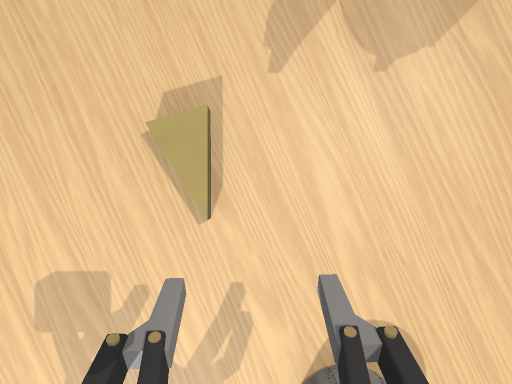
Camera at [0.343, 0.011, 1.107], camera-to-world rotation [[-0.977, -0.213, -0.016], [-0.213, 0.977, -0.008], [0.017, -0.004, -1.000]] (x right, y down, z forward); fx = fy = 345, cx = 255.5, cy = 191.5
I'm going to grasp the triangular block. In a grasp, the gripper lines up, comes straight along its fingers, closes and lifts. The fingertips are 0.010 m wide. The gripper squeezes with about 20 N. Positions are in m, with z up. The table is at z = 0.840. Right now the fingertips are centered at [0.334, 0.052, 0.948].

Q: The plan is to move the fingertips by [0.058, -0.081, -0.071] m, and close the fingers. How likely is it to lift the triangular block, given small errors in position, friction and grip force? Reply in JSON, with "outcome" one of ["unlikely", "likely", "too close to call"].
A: {"outcome": "unlikely"}

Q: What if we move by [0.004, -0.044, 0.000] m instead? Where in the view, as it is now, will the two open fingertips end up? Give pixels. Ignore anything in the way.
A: [196, 191] and [328, 188]

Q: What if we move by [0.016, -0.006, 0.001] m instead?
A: [152, 267] and [286, 264]

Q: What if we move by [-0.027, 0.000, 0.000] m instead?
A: [243, 298] and [375, 295]

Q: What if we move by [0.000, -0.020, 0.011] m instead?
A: [190, 246] and [333, 243]
